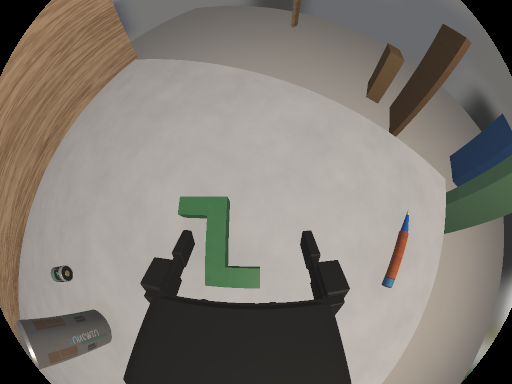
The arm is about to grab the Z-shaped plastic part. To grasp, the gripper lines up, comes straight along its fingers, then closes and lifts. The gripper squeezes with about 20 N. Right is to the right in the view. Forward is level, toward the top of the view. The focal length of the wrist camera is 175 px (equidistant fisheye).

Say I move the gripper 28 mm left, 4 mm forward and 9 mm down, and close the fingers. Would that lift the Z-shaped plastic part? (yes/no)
yes
